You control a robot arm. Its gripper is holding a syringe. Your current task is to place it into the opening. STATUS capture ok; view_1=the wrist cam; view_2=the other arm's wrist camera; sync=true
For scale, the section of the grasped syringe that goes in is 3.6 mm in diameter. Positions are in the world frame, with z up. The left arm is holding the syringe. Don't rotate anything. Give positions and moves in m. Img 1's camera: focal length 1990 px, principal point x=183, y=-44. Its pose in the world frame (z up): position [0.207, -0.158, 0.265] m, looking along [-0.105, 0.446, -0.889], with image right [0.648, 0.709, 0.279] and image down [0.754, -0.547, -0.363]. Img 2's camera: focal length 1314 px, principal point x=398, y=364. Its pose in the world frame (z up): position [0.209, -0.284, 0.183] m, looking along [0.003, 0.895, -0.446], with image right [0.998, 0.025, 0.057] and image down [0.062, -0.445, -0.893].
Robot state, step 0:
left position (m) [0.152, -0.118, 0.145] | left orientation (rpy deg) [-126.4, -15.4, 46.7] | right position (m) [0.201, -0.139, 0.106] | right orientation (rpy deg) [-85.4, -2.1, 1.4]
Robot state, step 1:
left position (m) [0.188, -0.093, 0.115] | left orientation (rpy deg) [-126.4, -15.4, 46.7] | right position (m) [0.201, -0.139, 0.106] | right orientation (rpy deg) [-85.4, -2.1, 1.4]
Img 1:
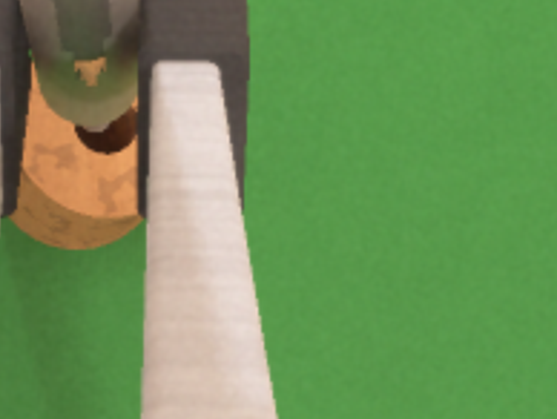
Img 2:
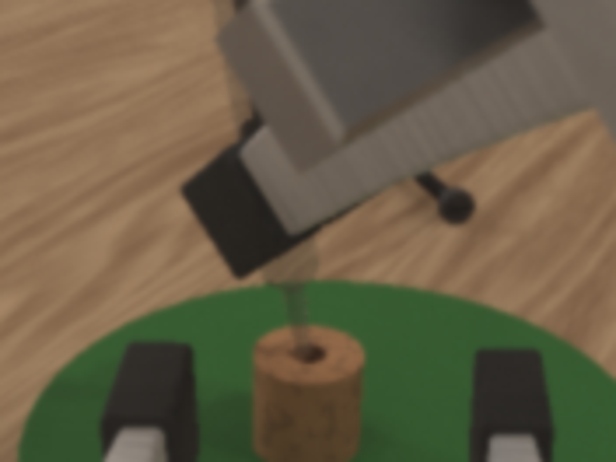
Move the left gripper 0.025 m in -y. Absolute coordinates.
[0.188, -0.118, 0.115]

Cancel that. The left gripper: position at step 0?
[0.152, -0.118, 0.145]

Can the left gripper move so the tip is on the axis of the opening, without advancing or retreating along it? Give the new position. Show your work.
Now at [0.188, -0.093, 0.115]
Move by [0.001, 0.001, 0.000]
x: 0.188 + 0.001 = 0.189
y: -0.093 + 0.001 = -0.092
z: 0.115 + 0.000 = 0.115
Answer: [0.189, -0.092, 0.115]

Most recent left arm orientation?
[-126.4, -15.4, 46.7]
